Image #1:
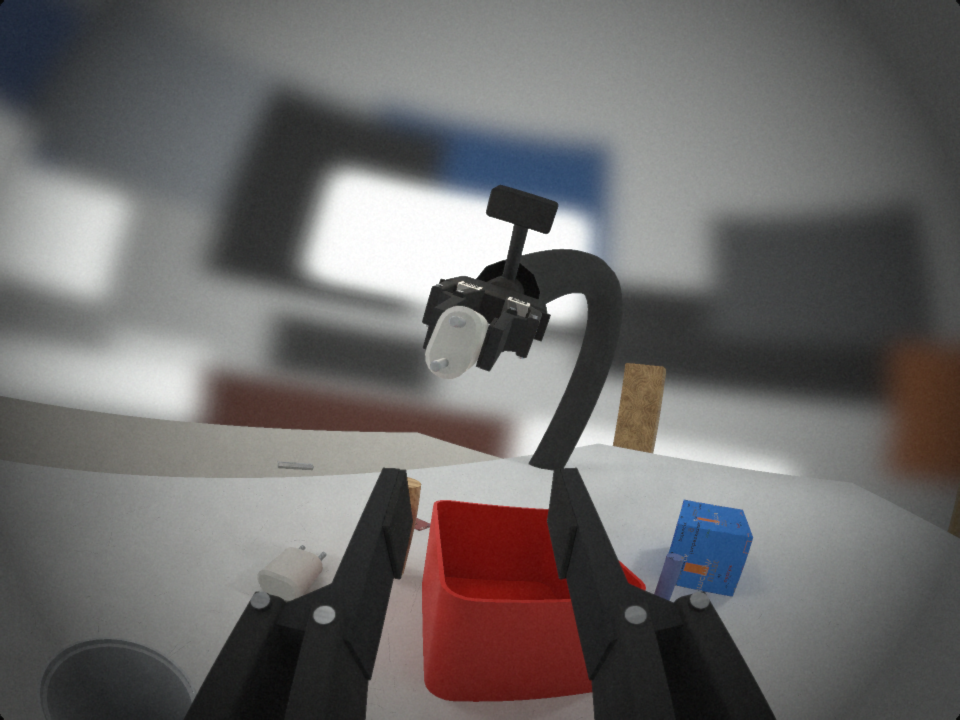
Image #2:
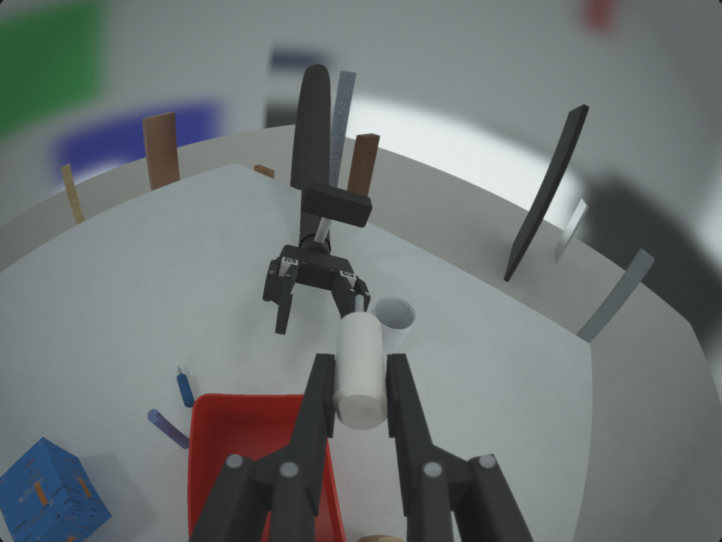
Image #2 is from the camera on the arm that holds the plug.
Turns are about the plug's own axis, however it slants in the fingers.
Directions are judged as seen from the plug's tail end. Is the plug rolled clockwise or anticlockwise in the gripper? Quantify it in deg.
Anticlockwise, 5°
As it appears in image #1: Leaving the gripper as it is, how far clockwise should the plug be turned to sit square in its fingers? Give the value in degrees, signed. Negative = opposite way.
-5
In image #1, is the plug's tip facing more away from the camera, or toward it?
Toward
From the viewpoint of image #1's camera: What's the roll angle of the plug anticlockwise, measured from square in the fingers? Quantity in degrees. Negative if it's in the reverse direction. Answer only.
-5
